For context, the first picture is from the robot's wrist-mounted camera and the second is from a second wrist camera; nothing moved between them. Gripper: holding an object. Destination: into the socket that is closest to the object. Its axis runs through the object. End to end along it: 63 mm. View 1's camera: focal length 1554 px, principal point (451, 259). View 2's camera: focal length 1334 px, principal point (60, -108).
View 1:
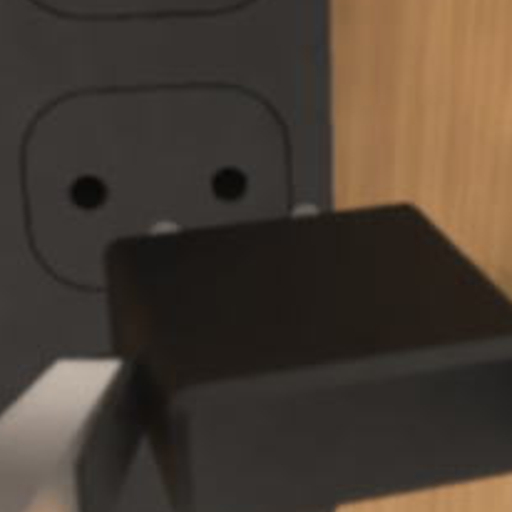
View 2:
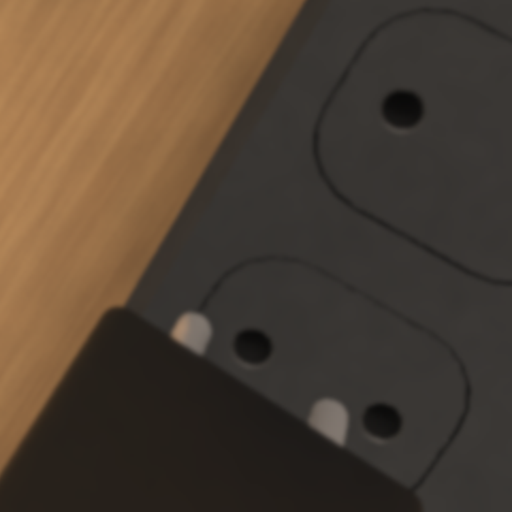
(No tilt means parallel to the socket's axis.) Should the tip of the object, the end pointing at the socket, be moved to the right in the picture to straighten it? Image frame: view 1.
Yes
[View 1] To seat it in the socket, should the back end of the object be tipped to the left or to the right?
left
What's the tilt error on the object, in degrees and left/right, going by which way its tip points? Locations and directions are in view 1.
7.2° left
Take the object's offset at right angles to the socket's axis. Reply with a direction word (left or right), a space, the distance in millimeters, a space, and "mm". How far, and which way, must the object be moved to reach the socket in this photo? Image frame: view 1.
left 8.7 mm
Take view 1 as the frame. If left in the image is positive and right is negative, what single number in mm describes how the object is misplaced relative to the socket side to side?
-8.7 mm
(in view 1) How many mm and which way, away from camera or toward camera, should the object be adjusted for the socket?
4.2 mm toward the camera.
